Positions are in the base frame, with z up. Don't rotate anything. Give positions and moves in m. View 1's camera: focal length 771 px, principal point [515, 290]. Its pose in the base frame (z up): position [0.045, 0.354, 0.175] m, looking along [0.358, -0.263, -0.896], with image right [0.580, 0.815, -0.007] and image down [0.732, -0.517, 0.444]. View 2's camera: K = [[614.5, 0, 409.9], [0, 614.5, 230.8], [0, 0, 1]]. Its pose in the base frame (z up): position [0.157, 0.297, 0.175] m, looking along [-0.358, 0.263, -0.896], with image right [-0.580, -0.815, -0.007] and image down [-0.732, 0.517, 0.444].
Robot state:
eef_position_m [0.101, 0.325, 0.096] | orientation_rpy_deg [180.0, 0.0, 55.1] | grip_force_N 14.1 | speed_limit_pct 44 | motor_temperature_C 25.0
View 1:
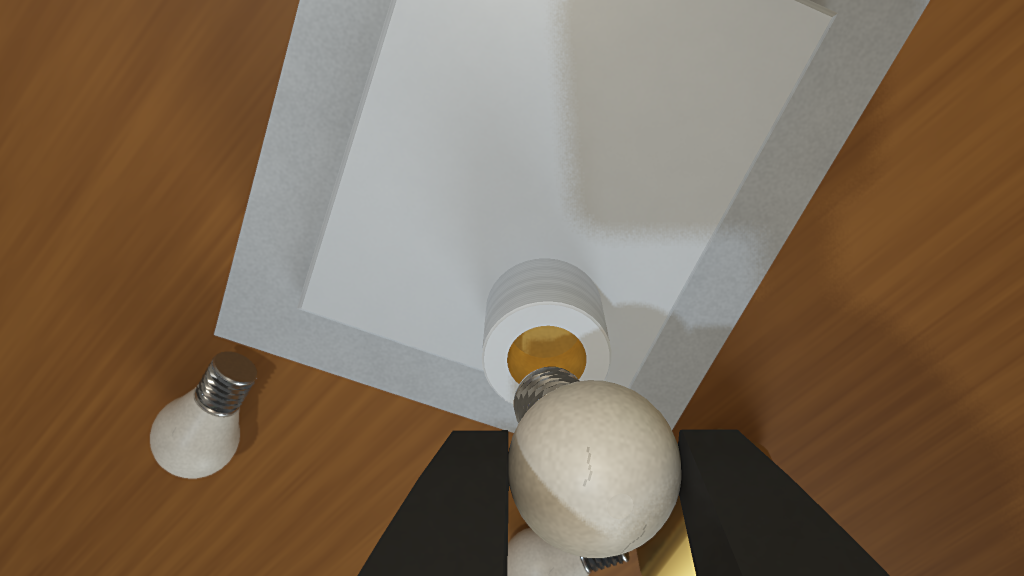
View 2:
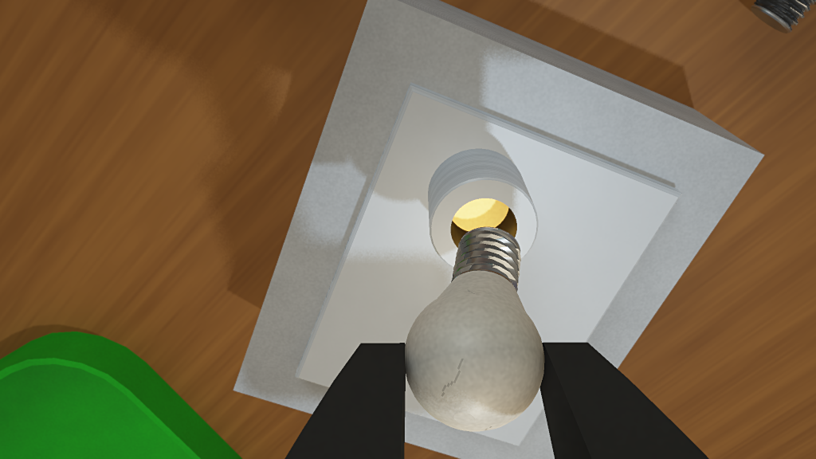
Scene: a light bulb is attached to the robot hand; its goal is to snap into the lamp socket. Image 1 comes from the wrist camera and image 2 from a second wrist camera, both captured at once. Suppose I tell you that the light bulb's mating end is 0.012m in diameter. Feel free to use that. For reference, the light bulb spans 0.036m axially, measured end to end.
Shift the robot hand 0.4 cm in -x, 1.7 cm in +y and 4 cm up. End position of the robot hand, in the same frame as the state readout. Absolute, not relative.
[0.097, 0.342, 0.136]

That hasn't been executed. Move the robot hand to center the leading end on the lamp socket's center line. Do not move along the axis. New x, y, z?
[0.100, 0.326, 0.096]
